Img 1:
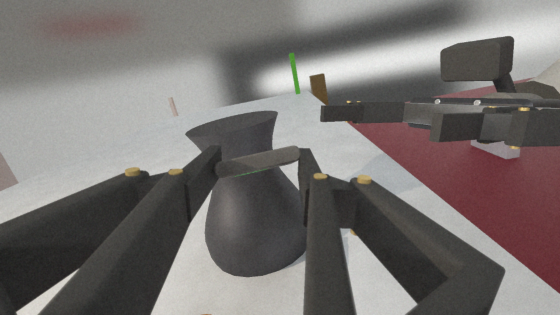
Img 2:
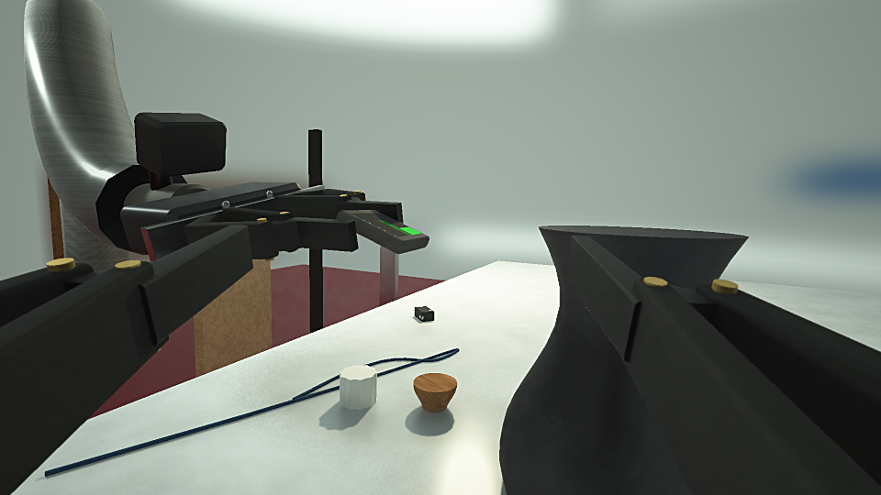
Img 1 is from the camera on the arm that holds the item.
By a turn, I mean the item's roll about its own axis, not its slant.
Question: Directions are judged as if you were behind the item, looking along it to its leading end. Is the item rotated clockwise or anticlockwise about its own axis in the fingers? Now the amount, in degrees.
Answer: Anticlockwise, 14.6 deg

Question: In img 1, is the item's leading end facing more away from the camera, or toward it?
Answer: Away

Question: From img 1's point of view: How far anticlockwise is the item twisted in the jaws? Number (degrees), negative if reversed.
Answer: 14.6

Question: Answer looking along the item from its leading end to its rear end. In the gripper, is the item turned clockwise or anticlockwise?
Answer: Clockwise

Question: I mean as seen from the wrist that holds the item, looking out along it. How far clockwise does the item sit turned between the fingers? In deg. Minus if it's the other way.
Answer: -14.6
